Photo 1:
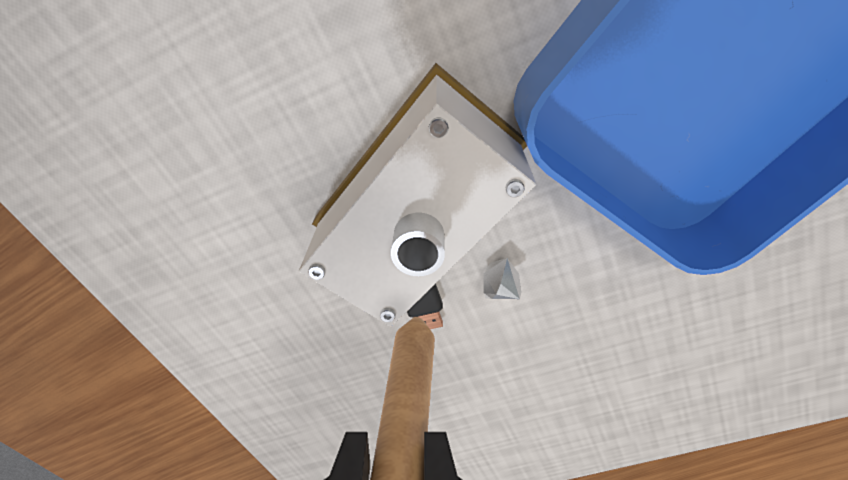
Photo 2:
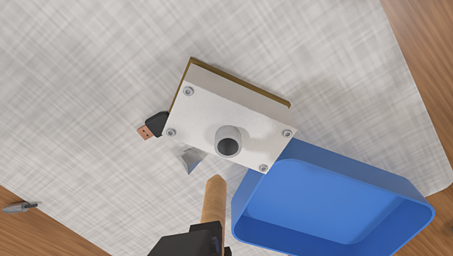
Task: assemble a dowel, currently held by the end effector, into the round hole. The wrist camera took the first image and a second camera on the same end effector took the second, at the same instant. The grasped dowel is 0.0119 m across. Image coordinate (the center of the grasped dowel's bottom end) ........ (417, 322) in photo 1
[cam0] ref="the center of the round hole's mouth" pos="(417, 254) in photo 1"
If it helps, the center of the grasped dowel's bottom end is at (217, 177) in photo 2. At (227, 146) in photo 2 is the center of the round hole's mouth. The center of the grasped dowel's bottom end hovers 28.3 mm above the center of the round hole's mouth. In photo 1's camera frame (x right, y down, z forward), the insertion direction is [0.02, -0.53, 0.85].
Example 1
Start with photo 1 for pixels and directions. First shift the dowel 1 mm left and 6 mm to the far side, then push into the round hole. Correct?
No. That move goes the wrong way. Swing the dowel's tail end 2.8° right, pivoting on its leading end. Move the dowel 1 mm left and 6 mm to the near side. Then slide it straight in.
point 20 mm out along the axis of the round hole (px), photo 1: (415, 289)
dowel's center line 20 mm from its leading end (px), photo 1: (410, 371)
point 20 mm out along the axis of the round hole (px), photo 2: (227, 165)
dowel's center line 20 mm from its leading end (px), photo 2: (214, 201)
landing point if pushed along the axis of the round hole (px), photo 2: (218, 149)
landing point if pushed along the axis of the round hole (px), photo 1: (419, 269)
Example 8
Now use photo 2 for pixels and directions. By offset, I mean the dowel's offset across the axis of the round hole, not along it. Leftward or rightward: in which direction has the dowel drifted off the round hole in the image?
Leftward
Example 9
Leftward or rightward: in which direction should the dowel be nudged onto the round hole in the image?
Rightward
